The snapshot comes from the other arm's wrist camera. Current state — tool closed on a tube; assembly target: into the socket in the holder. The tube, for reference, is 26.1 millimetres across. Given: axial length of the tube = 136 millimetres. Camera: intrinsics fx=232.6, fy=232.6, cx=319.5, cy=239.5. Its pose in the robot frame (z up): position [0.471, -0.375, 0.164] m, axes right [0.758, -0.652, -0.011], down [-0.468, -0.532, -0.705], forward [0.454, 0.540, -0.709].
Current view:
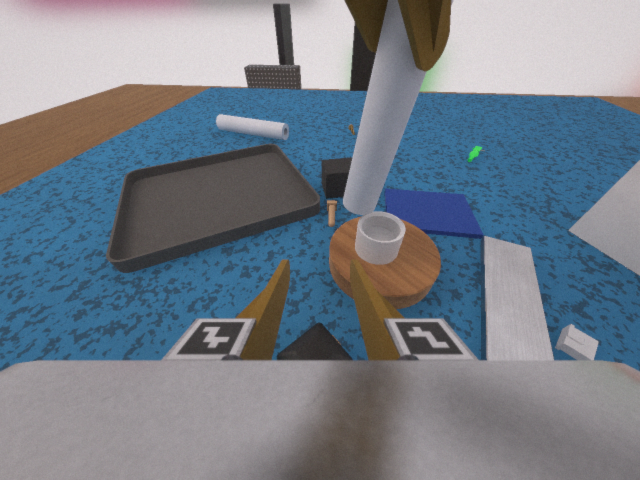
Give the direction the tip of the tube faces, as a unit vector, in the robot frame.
[-0.02, 0.14, -0.99]
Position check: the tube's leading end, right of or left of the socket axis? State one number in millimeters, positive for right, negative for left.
-19.8
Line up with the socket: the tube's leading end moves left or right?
right
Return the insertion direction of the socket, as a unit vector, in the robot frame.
[0.00, 0.00, -1.00]
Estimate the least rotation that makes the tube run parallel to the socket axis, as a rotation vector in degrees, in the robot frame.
[-8, -1, 0]
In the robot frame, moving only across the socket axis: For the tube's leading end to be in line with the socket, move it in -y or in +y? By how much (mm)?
-y, 24.0 mm
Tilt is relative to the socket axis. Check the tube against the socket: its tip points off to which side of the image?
Left
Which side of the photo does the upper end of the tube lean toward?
The right.
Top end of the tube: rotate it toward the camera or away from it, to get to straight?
Away
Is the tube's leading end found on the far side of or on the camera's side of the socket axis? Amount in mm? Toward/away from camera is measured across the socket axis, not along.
far side, 13.6 mm
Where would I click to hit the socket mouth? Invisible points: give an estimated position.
(381, 225)
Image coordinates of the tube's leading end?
(359, 203)
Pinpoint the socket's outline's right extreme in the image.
(401, 229)
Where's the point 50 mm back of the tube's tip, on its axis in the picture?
(377, 143)
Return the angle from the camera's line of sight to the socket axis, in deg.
49.8°
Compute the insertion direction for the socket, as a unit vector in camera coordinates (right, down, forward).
[0.01, 0.71, 0.71]
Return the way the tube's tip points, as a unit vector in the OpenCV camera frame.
[-0.10, 0.63, 0.77]
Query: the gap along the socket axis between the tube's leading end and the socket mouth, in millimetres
7.9 mm
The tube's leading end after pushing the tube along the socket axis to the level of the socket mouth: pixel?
(358, 211)
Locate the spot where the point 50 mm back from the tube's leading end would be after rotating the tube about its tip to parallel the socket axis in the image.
(367, 139)
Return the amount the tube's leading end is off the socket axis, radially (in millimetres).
24.0 mm
